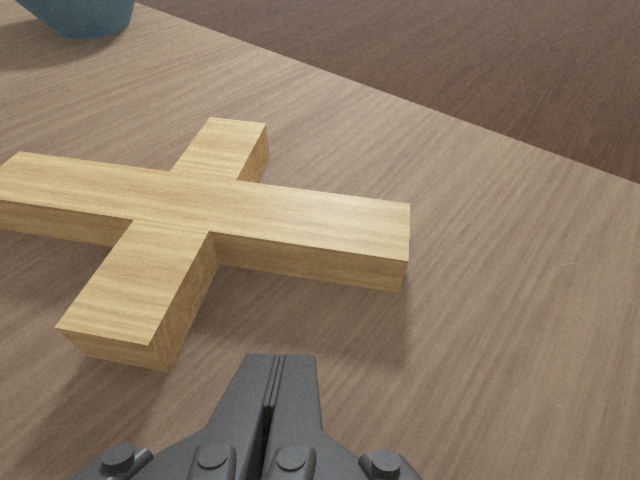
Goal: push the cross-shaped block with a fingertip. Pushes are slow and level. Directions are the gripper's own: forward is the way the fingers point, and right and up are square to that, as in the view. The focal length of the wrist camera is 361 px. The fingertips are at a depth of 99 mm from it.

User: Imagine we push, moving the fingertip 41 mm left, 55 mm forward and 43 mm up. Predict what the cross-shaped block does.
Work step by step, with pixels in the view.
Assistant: The push goes from (280, 387) to (193, 207).
In the view, it goes mostly up.
The center of mass is at (194, 216). Projected to the push's height, it's at (192, 212).
The push's line passes through the center of mass.
Pushing up, through the center of mass, slides it with almost no turn.
Answer: It slides along with almost no turn.
